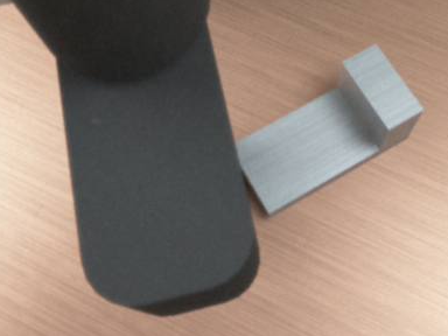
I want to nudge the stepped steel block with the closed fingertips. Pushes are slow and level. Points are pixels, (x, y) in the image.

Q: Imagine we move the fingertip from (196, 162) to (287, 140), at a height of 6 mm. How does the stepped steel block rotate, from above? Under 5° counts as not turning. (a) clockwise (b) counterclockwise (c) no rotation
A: c
